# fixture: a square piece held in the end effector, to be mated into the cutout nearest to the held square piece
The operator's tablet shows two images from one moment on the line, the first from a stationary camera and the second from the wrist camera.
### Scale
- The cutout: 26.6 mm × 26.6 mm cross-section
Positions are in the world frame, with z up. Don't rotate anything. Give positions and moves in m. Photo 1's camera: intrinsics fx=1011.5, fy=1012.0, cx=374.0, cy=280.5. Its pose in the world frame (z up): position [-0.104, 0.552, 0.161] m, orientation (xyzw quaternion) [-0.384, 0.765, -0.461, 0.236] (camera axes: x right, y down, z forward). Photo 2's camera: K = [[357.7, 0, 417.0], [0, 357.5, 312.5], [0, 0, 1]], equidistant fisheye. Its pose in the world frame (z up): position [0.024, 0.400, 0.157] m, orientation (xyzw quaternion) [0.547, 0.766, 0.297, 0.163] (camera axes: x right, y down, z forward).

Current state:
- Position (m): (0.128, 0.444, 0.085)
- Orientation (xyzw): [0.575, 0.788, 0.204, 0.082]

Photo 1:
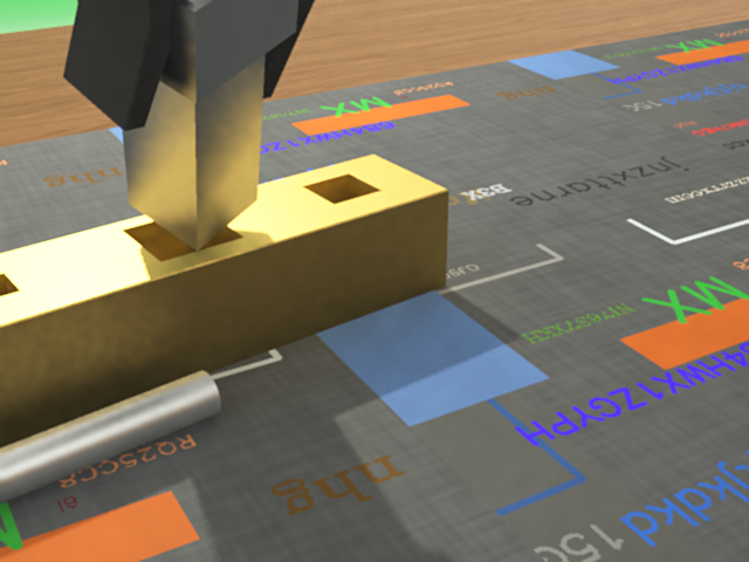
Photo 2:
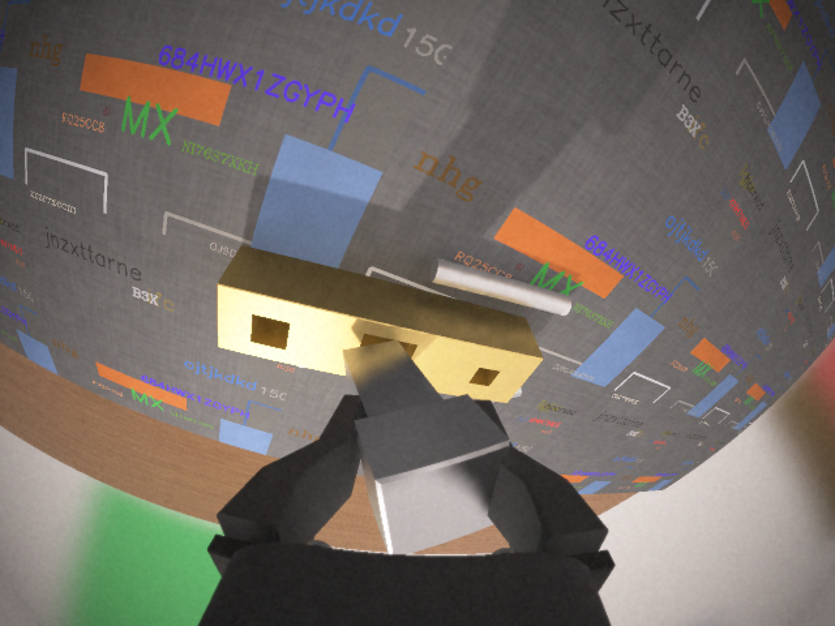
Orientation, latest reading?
[0.575, 0.788, 0.204, 0.082]

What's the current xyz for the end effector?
(0.128, 0.444, 0.085)
